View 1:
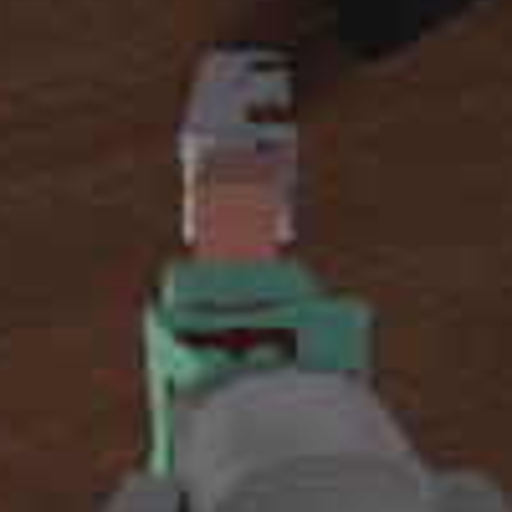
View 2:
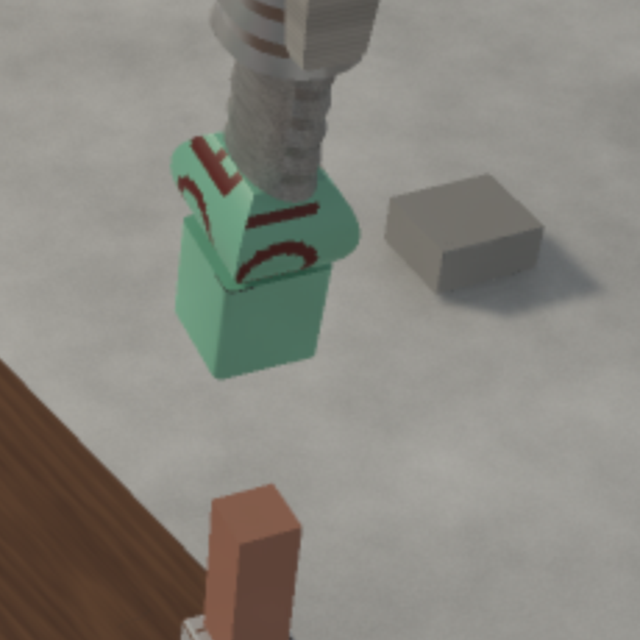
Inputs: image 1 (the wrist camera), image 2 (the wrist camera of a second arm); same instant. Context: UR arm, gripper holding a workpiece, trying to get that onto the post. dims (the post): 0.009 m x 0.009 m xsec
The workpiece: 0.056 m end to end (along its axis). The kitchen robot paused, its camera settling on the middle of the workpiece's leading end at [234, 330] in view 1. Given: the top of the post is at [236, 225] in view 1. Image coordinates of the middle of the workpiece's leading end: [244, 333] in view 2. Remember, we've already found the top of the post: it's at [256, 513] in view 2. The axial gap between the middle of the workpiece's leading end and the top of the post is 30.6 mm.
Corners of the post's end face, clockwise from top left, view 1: [194, 184], [277, 184], [277, 266], [195, 266]
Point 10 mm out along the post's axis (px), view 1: [235, 244]
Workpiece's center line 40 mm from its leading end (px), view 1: [289, 470]
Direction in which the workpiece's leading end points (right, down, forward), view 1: [-0.11, -0.29, 0.95]
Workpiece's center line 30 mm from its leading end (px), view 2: [275, 118]
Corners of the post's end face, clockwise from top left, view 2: [211, 499], [273, 483], [302, 526], [239, 544]
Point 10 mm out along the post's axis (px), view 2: [262, 456]
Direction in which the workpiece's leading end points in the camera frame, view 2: [-0.07, 0.61, 0.79]
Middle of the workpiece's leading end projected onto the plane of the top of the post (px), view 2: [229, 521]
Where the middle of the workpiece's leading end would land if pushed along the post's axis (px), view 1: [237, 260]
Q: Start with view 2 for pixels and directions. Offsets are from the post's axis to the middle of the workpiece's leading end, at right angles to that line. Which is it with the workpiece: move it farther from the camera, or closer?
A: Move it farther from the camera, 2 mm.
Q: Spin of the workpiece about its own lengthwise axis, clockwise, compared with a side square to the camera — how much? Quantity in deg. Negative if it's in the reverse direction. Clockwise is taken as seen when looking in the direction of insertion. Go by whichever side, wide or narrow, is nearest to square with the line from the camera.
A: -30
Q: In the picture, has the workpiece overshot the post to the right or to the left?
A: It has overshot to the left.
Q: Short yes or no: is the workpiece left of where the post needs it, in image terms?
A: Yes
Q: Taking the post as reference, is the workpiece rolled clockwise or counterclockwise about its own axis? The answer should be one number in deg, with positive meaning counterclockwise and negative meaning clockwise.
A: 0
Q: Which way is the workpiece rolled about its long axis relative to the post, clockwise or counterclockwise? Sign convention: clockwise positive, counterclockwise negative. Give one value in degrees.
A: 0
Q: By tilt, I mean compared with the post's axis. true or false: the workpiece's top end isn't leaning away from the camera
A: true
